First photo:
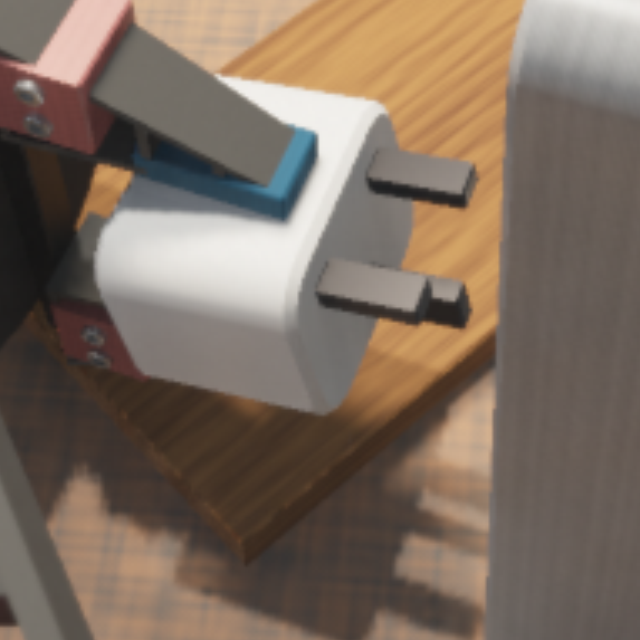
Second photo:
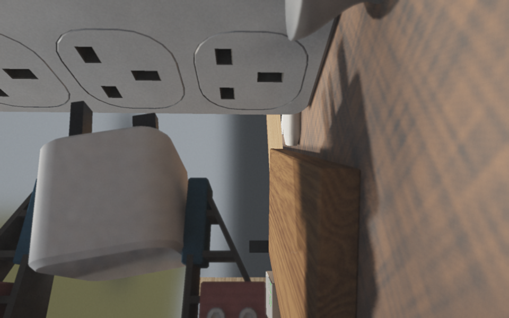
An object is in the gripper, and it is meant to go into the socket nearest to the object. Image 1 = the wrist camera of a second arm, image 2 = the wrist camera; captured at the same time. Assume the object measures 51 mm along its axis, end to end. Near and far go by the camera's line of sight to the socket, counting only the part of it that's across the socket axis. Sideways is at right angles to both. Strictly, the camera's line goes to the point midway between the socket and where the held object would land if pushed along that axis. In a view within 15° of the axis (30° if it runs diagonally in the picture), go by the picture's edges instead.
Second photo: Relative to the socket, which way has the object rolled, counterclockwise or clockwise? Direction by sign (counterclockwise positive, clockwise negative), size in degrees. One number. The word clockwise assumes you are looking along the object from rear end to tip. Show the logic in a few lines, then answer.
Across its tip, its midline runs from (91, 124) to (156, 114)
Matched to the socket, that would run from (90, 123) to (156, 114)
So it's rolled about 1° counterclockwise
Final answer: +1
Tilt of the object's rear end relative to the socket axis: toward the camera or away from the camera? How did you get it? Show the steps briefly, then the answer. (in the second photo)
If it were straight, the object would be seen about 62° from end-on
It's seen about 57° from end-on
Its rear end leans 62 - 57 = 5° toward the camera, so its tip points away from the camera
Final answer: Toward
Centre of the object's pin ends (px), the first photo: (458, 279)
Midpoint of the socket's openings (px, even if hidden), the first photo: (577, 308)
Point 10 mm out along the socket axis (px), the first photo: (515, 289)
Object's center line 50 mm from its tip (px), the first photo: (174, 223)
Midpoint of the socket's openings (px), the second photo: (126, 75)
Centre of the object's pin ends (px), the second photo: (124, 119)
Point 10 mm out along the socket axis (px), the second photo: (122, 97)
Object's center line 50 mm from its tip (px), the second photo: (126, 263)
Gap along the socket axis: 19.2 mm
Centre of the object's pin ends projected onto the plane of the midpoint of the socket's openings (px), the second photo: (132, 75)
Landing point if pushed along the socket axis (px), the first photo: (577, 315)
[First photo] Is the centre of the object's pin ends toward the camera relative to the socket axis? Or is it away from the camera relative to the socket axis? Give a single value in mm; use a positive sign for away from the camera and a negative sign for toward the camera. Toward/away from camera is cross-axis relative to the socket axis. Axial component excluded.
+1.9
